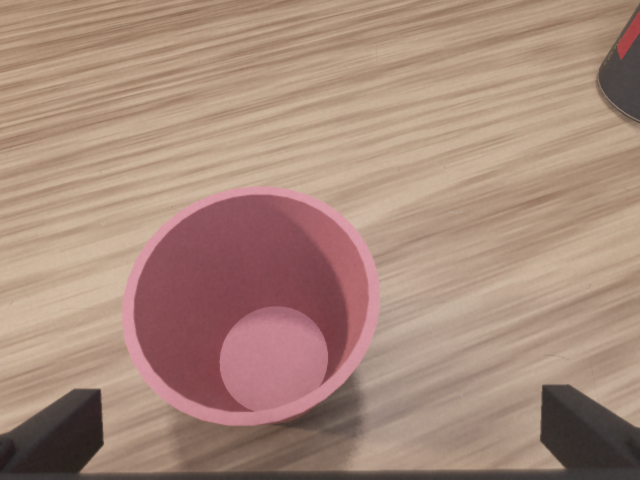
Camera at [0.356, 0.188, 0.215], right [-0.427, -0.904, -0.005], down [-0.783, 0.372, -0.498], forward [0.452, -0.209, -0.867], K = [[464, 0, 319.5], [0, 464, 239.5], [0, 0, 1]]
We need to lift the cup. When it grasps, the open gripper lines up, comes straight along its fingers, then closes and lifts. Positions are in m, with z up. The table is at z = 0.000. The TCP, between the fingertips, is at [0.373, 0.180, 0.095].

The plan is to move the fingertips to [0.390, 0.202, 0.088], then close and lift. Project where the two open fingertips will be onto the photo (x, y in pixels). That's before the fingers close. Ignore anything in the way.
[15, 398] and [423, 395]

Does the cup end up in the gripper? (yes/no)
no

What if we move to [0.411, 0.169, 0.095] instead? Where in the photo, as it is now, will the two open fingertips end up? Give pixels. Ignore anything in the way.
[111, 274] and [485, 271]

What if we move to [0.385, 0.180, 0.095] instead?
[92, 375] and [512, 371]
